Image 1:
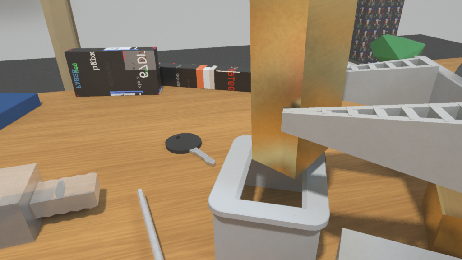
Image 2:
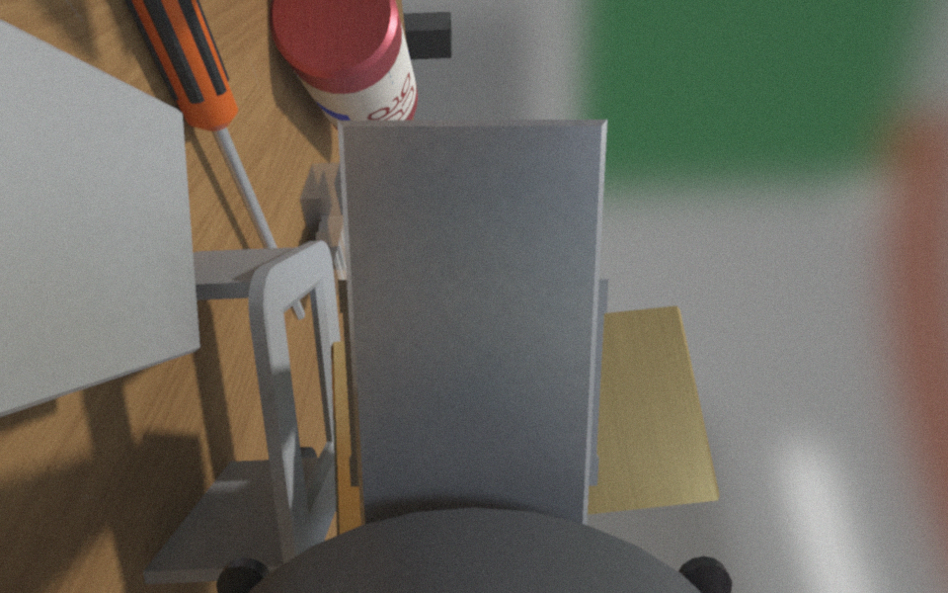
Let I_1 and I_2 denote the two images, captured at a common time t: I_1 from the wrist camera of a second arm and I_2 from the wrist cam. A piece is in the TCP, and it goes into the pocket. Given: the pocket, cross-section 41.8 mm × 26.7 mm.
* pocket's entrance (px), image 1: [274, 172]
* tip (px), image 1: [295, 150]
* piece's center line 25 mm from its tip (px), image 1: [298, 105]
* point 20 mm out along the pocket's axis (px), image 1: [277, 136]
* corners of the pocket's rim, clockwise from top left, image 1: [254, 148], [303, 153], [302, 204], [239, 196]
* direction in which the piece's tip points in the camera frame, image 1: [0.05, 0.86, 0.50]
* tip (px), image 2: [346, 439]
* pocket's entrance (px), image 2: [316, 387]
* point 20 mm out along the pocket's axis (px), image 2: [402, 383]
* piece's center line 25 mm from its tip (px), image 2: [459, 427]
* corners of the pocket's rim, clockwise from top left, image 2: [287, 316], [321, 286], [338, 441], [310, 501]
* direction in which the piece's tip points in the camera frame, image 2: [-0.99, 0.10, -0.01]
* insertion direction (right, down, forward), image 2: [-1.00, 0.04, 0.00]
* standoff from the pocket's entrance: 8.1 mm
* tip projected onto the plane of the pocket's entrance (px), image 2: [310, 440]
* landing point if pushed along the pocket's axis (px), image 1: [293, 164]
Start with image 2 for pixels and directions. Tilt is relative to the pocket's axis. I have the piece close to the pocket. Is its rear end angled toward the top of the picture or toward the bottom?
Top
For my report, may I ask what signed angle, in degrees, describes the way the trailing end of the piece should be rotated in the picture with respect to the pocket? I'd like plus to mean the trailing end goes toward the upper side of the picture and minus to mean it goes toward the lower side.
-4°
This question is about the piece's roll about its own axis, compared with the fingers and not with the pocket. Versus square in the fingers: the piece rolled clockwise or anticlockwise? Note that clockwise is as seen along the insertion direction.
clockwise
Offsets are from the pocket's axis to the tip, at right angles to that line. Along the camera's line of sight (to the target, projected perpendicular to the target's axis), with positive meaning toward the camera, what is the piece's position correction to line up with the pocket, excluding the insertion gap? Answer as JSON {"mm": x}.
{"mm": -4.2}
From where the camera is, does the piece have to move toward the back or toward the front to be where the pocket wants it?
back
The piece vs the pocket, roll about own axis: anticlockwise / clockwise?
clockwise
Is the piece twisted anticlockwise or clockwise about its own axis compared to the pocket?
clockwise
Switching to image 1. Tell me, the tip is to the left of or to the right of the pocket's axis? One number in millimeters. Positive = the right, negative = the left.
8.9
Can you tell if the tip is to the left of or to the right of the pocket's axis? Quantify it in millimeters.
8.9 mm right
